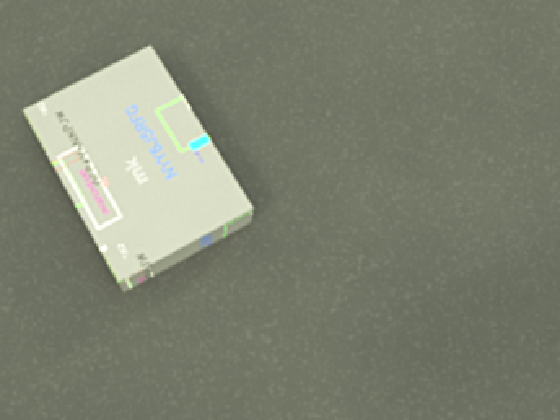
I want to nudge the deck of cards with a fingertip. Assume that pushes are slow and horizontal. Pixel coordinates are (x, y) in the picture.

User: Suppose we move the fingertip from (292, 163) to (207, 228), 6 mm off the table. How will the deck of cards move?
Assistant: It slides, and turns clockwise by about 30° (seen from above).
